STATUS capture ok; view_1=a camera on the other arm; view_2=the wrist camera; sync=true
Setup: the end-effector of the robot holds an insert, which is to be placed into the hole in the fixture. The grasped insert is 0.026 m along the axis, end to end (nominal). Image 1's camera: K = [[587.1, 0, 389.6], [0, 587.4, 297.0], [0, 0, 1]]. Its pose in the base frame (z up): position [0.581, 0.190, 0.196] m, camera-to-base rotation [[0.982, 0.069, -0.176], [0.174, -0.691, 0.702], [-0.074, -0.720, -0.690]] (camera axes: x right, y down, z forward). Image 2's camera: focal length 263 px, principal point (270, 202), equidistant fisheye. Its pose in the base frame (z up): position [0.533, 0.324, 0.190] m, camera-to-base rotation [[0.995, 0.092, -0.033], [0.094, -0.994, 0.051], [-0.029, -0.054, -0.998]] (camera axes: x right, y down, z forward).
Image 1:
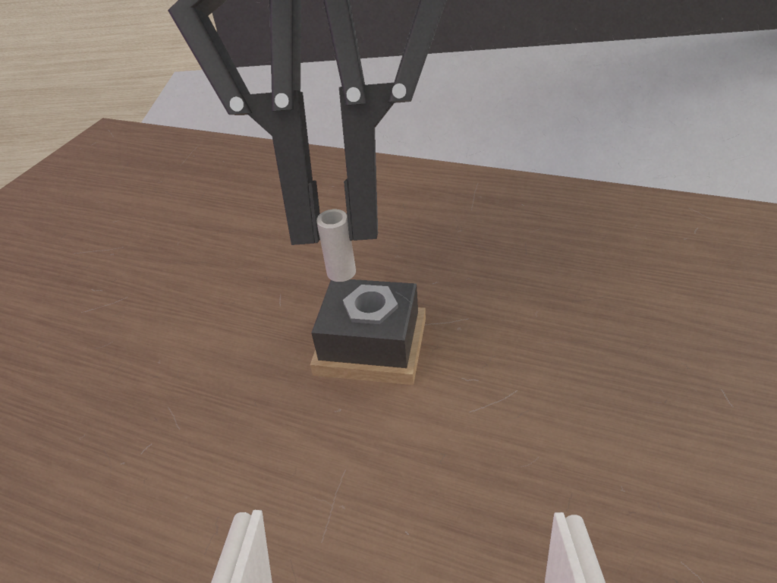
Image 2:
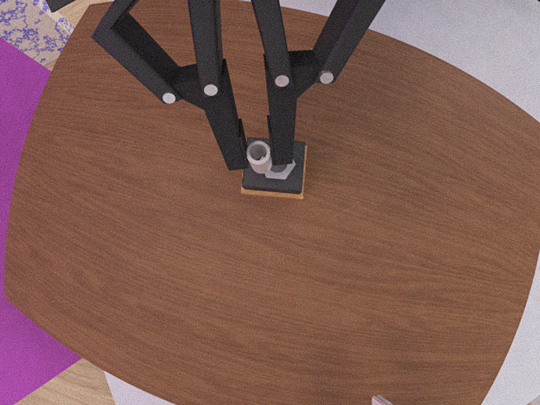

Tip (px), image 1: (341, 271)
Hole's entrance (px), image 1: (370, 301)
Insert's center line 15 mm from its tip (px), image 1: (336, 241)
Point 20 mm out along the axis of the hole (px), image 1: (365, 265)
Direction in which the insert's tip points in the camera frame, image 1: [0.07, 0.72, 0.69]
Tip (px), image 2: (261, 163)
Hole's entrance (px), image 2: (277, 162)
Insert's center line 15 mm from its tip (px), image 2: (259, 157)
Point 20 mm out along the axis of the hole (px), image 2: (277, 155)
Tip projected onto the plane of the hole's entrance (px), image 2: (263, 170)
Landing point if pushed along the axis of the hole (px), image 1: (348, 309)
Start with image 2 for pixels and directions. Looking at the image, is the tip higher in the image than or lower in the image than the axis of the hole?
Lower
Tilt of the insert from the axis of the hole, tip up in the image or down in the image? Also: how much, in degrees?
0°
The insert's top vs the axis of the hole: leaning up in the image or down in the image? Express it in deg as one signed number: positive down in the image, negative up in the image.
0
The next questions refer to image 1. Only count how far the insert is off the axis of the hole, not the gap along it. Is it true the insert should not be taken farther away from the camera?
No
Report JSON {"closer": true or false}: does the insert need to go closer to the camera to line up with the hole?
{"closer": false}
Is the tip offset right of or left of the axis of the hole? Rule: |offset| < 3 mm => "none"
Left
